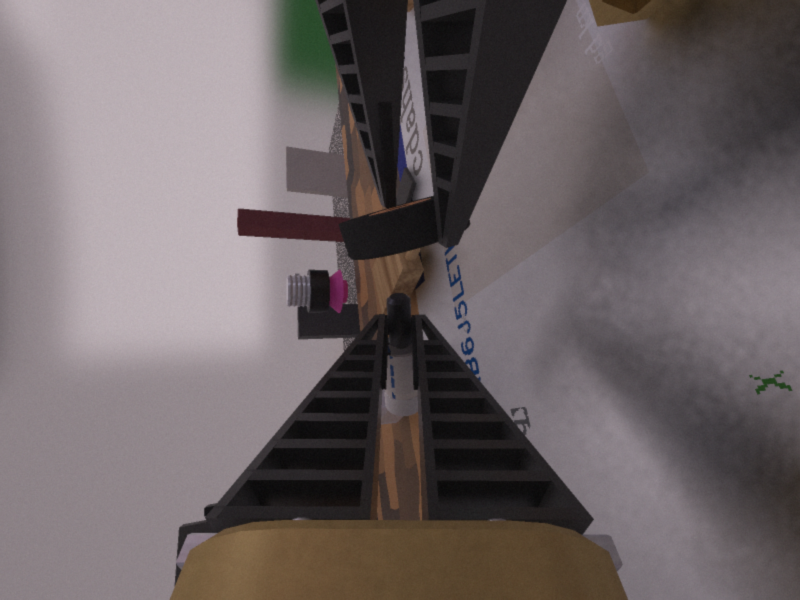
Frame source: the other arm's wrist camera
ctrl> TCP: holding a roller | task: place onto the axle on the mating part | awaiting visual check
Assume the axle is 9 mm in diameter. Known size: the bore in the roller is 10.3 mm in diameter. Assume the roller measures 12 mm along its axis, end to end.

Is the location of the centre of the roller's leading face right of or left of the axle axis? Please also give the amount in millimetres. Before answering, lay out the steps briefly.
Leading end at (409, 241), axle at (398, 296)
Gap along the axis ≈ 20.0 mm
Pushed straight on, it lands at (410, 293)
Its miss has a component of 12.9 px right
Scale that way ≈ 2.71 px/mm
Offset = 12.9 / 2.71 = 4.8 mm
So: 4.8 mm right
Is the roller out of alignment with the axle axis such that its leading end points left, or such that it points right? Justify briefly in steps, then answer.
Leading end at (409, 241)
10 mm back along its center line: (401, 212)
If it were straight, that would be at (407, 212)
The difference has a component of 6.4 px left
At about 2.97 px/mm, that's 6.4 / 2.97 = 2.2 mm
Its back end leans asin(2.2 / 10) = 13° that way, so its leading end points right
So: right
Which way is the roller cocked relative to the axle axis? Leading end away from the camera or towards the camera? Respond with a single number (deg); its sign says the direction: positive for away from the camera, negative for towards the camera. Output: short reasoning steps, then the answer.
If it were straight, the roller would be seen about 73° from end-on
It's seen about 82° from end-on
Its back end leans 82 - 73 = 9° away from the camera, so its leading end points towards the camera
So: -9
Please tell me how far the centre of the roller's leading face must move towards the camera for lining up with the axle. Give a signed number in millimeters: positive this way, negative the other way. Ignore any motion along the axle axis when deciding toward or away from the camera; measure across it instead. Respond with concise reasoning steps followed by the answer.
Leading end at (409, 241), axle at (398, 296)
Gap along the axis ≈ 20.0 mm
Pushed straight on, it lands at (410, 293)
Its miss has a component of 2.6 px away from the camera
Scale that way ≈ 1.17 px/mm
Offset = 2.6 / 1.17 = 2.2 mm
So: +2.2
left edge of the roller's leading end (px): (349, 257)
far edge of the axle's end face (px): (398, 292)
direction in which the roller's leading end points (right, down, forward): [0.26, 0.92, 0.28]
